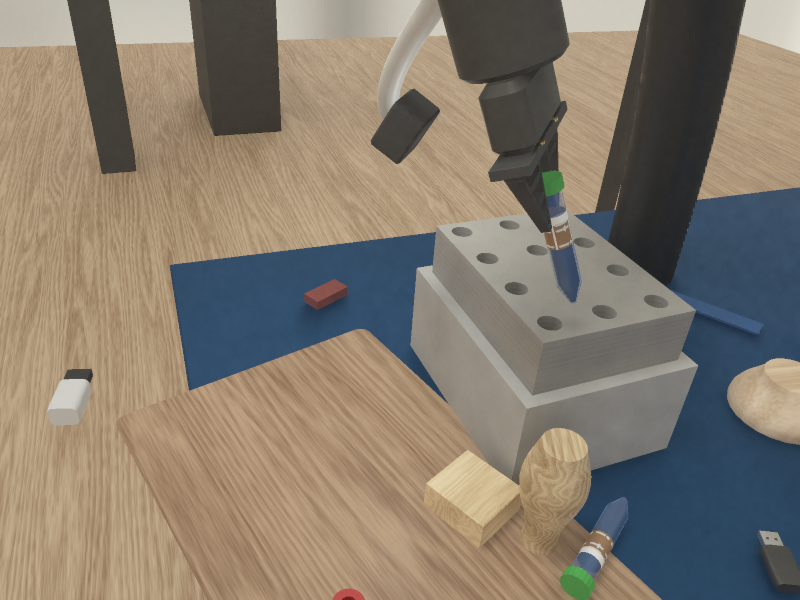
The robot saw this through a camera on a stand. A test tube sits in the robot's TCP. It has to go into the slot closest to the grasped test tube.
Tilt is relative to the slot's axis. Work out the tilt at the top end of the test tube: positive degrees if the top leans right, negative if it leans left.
-22°

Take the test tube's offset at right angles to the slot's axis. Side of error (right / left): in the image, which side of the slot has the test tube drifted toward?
Right

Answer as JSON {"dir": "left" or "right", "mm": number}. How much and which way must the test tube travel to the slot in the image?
{"dir": "left", "mm": 11.0}
